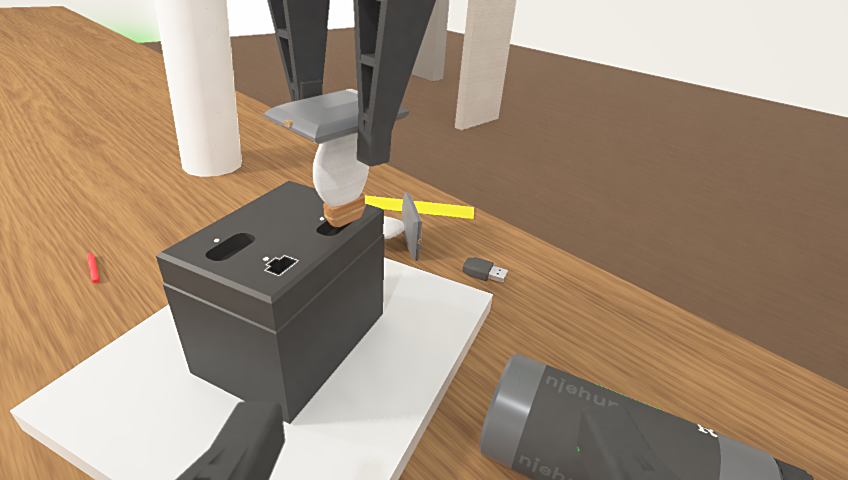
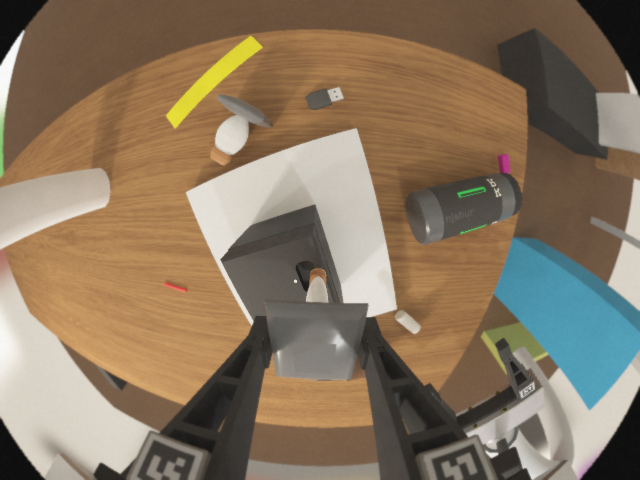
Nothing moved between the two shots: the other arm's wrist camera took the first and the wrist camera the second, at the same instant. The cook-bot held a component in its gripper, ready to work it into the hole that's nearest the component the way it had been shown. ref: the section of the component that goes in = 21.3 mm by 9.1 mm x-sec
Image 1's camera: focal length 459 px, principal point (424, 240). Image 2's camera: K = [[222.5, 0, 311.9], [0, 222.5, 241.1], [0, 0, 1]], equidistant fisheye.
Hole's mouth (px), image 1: (336, 223)
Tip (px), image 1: (345, 219)
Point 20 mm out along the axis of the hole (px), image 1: (334, 188)
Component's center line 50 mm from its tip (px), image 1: (338, 120)
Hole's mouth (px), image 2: (308, 277)
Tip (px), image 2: (318, 279)
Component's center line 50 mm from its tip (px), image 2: (315, 342)
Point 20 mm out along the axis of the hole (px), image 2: (307, 295)
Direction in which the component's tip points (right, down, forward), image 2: [0.05, -0.40, 0.92]
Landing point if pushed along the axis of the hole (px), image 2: (318, 275)
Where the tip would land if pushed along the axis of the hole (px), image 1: (346, 227)

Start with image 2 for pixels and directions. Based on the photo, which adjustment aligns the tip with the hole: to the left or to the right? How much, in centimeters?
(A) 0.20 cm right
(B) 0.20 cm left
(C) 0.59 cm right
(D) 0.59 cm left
D

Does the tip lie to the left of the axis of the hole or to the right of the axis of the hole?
Right

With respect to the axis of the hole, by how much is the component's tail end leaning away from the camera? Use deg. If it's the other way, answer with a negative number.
+2

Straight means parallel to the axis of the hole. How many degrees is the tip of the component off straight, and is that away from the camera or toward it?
2°, toward the camera

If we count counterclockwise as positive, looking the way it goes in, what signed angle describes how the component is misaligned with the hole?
-19°

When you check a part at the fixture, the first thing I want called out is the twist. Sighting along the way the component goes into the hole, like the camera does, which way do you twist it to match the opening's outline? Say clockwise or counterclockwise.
counterclockwise

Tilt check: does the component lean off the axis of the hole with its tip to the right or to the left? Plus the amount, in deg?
Right, 1 deg

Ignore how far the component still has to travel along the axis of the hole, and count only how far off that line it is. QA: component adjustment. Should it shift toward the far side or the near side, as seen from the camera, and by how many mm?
Far side, 1.7 mm

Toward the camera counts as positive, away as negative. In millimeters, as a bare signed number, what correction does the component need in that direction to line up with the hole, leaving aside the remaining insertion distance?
-1.7

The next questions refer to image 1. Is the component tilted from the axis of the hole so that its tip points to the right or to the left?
Right

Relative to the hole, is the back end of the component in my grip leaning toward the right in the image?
No
